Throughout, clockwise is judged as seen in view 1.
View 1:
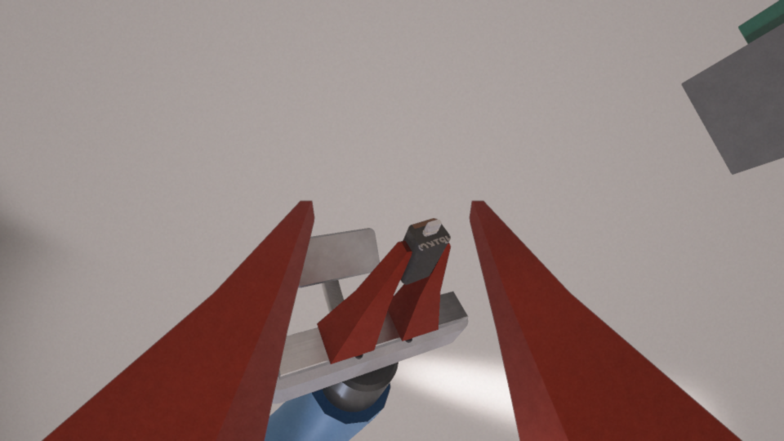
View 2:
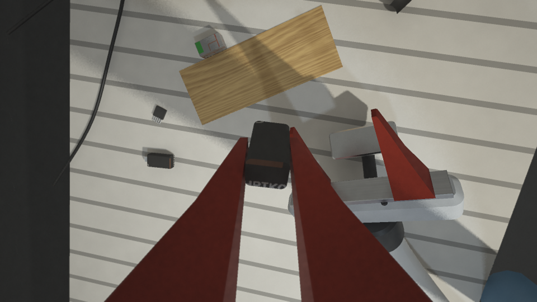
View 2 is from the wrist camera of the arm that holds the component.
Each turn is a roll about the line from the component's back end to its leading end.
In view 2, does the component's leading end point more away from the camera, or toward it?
away
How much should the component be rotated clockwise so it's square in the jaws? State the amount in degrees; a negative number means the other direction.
6
